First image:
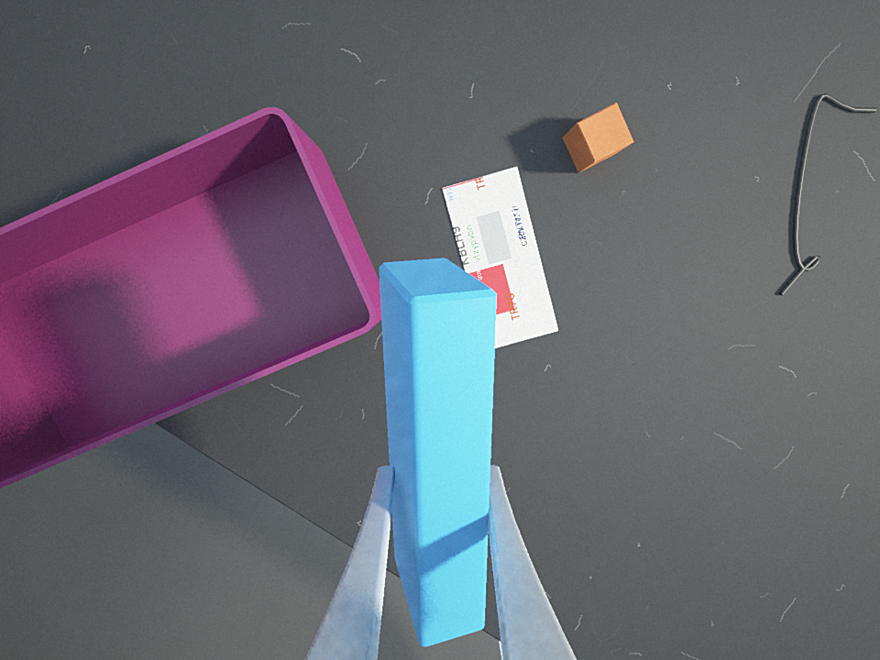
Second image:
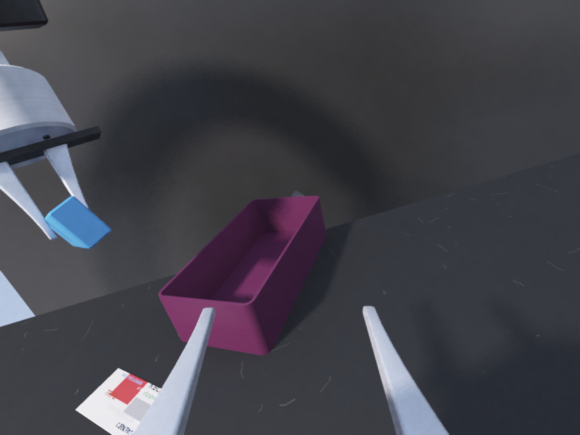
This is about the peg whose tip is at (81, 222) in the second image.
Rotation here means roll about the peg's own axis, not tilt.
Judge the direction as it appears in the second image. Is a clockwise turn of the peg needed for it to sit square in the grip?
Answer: yes
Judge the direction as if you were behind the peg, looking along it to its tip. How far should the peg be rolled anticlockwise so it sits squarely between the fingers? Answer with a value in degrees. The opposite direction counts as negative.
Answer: 17
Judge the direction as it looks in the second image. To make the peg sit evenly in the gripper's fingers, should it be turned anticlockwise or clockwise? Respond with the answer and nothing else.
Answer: clockwise
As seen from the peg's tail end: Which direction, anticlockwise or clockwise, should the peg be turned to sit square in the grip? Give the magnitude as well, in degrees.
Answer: anticlockwise, 17°
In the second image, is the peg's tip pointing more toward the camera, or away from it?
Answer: toward
